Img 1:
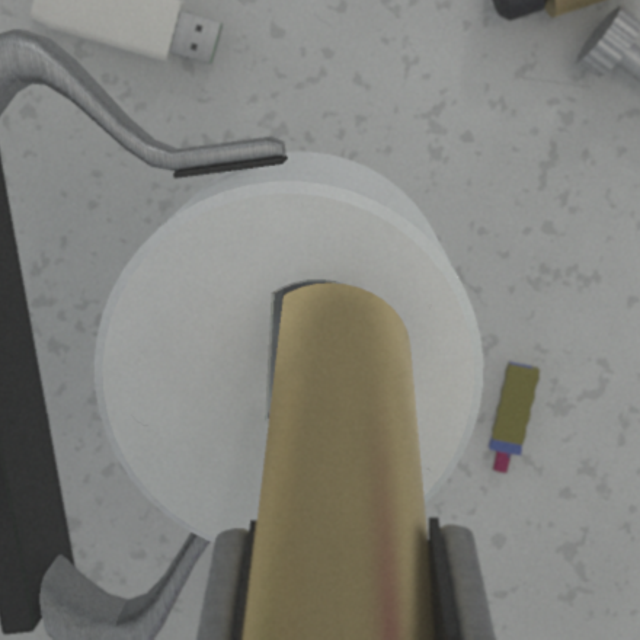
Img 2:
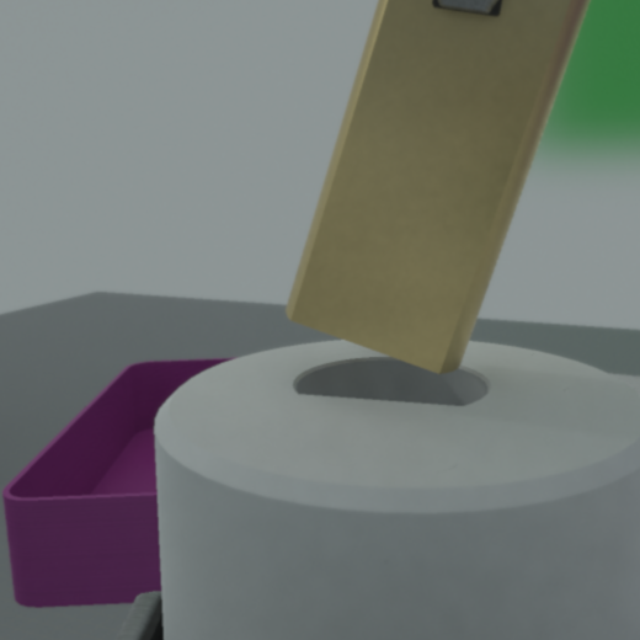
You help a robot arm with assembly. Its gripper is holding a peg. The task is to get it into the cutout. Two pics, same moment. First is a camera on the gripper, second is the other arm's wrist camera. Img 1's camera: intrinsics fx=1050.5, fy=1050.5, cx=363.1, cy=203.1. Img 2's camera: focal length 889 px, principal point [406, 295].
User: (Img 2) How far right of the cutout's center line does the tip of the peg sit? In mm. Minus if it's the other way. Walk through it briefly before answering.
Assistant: Tip at [374, 333], cutout at [392, 382]
Gap along the axis ≈ 5.4 mm
Pushed straight in, it lands at [374, 376]
Its miss has a component of 18.2 px left
Scale that way ≈ 8.32 px/mm
Offset = 18.2 / 8.32 = 2.2 mm
Answer: -2.2
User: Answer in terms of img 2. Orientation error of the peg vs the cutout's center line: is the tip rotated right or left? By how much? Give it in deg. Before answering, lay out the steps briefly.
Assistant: Tip at [374, 333]
30 mm back along its center line: [454, 90]
If it were straight, that would be at [375, 77]
The difference has a component of 78.2 px right
At about 8.84 px/mm, that's 78.2 / 8.84 = 8.8 mm
Its back end leans asin(8.8 / 30) = 17° that way, so its tip points left
Answer: Left, 17 deg
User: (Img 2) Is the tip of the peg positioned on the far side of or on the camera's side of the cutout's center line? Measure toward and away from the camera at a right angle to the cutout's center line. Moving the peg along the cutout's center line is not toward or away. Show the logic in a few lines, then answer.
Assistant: Img 2: tip at [374, 333], cutout at [392, 382]
Img 1: tip at [330, 352], cutout at [317, 359]
Let g be the gap along the axis, d the offset away from img 2's camera, and s the offset to the right in img 2
s ≈ -2.2 mm
In img 2 it looks 5.8 mm out along the axis: 0.96 g + 0.29 d = 5.8
In img 1 it looks 1.8 mm across the axis (right is positive): 0.97 d + 0.24 s = 1.8
Solving: g = 5.3 mm, d = 2.4 mm
Answer: Far side
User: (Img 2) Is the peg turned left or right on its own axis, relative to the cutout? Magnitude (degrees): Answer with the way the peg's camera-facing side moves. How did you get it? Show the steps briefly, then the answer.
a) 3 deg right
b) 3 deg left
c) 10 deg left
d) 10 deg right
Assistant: Across its tip, its midline runs from [289, 303] to [460, 364]
Matched to the cutout, that would run from [291, 302] to [459, 365]
So it's rolled about 3° right
Answer: a
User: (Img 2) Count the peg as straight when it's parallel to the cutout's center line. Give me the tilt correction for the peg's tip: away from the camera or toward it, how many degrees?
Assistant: Toward the camera, 4°
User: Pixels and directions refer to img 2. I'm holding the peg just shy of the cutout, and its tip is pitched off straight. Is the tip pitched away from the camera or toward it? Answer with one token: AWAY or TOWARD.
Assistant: AWAY
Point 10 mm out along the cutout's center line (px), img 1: [315, 380]
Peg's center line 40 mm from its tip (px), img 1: [323, 568]
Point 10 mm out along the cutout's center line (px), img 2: [392, 299]
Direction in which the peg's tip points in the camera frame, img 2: [-0.31, 0.92, 0.24]
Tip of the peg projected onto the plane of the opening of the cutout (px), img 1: [331, 342]
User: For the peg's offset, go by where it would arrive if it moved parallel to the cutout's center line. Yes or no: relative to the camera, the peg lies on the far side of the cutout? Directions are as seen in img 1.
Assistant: No
